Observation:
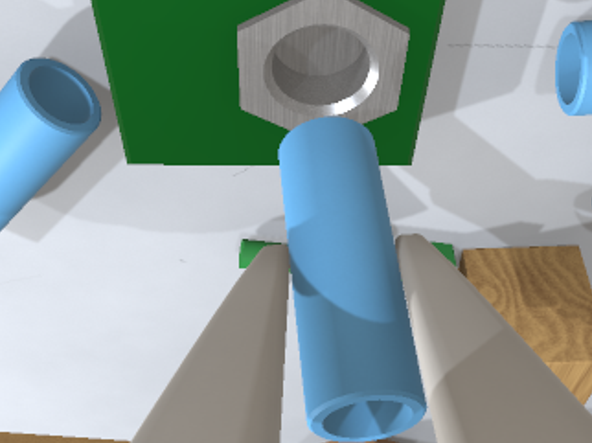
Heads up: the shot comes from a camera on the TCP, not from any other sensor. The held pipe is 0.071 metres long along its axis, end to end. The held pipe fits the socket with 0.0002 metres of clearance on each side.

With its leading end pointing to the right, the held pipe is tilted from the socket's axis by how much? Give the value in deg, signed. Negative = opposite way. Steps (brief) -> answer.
Leading end at [326, 151]
50 mm back along its center line: [353, 327]
If it were straight, that would be at [338, 324]
The difference has a component of 14.5 px to the right
At about 4.78 px/mm, that's 14.5 / 4.78 = 3.0 mm
Its tail end leans asin(3.0 / 50) = 3° that way, so its leading end points to the left
Final answer: -3
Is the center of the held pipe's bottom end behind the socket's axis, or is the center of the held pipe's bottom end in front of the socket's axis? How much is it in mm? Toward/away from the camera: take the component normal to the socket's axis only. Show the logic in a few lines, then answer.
Leading end at [326, 151], socket at [321, 73]
Gap along the axis ≈ 14.5 mm
Pushed straight in, it lands at [323, 111]
Its miss has a component of 38.0 px away from the viewer
Scale that way ≈ 3.1 px/mm
Offset = 38.0 / 3.1 = 12.3 mm
Final answer: 12.3 mm behind
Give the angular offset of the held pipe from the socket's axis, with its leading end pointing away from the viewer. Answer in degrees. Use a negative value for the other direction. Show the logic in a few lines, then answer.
If it were straight, the held pipe would be seen about 45° from end-on
It's seen about 48° from end-on
Its tail end leans 48 - 45 = 3° away from the viewer, so its leading end points toward the viewer
Final answer: -3
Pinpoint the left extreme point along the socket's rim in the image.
[272, 77]
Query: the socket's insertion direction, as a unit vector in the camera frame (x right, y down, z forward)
[-0.05, -0.82, 0.57]
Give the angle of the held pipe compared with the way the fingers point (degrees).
30
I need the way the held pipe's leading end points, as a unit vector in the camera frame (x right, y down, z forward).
[-0.11, -0.83, 0.54]
